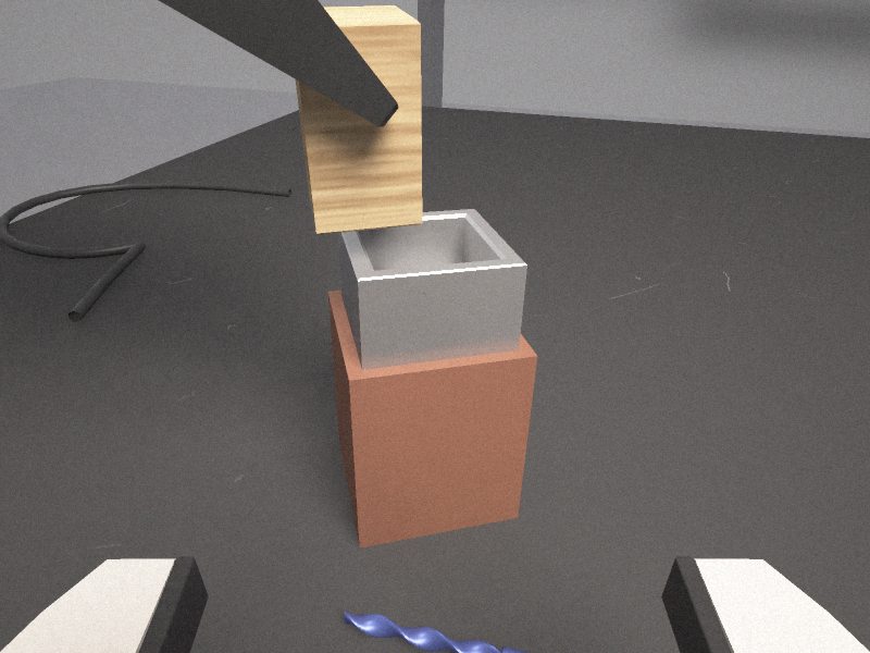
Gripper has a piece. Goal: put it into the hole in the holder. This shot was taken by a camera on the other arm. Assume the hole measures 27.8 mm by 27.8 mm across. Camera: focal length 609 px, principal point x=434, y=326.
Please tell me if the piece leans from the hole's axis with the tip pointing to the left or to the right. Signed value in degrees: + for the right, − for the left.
1
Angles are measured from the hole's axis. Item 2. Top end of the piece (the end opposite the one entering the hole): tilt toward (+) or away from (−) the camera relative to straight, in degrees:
4°
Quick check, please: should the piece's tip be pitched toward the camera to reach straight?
Yes
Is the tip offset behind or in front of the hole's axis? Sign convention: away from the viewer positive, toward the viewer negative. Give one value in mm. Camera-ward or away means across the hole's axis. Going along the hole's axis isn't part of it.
-3.6
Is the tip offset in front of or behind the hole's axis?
in front
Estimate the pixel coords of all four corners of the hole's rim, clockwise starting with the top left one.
x=355, y=222, x=464, y=214, x=502, y=257, x=374, y=269
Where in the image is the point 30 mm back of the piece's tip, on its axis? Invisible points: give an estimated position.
x=352, y=60
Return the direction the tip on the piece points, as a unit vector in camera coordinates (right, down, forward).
[0.00, 0.83, 0.56]
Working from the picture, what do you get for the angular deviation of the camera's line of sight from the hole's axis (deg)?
68 deg
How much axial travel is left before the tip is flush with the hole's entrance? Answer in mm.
8.1 mm
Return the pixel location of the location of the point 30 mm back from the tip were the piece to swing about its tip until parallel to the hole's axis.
x=356, y=59
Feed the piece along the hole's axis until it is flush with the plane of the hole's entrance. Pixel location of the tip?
x=364, y=245
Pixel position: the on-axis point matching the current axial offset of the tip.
x=424, y=204
